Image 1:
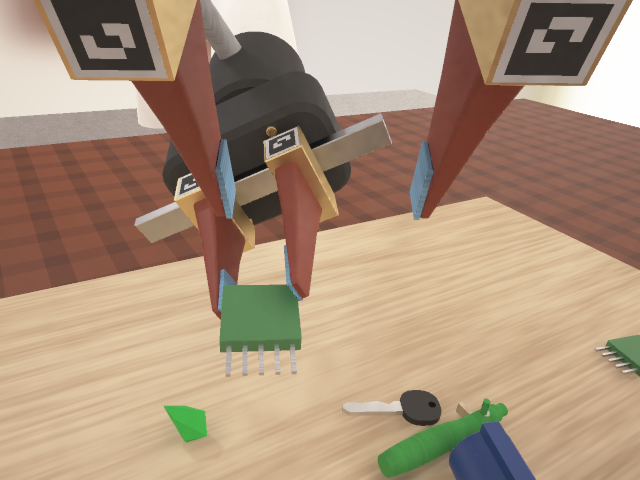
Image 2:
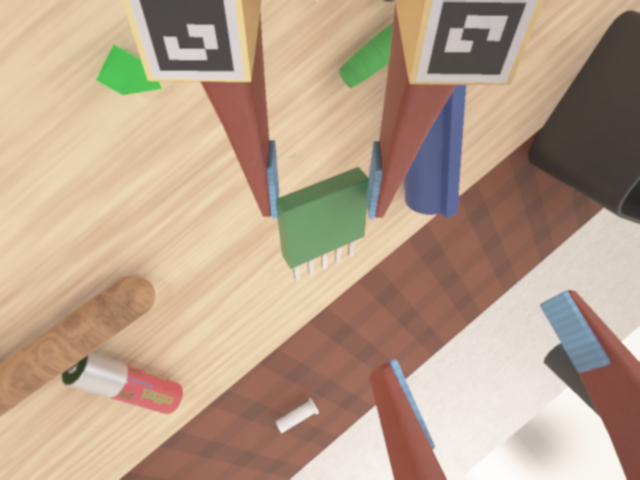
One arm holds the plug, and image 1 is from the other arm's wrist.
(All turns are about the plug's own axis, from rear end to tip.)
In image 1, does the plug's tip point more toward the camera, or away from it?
toward
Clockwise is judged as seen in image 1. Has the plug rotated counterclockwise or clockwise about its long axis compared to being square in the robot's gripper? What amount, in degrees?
clockwise, 28 degrees
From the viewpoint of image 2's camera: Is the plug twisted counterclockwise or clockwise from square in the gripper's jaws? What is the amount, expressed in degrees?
counterclockwise, 28 degrees
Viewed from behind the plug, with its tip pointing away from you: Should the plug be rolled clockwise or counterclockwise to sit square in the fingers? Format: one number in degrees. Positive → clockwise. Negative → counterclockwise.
28
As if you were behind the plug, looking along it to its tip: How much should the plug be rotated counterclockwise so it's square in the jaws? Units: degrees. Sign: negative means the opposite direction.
-28
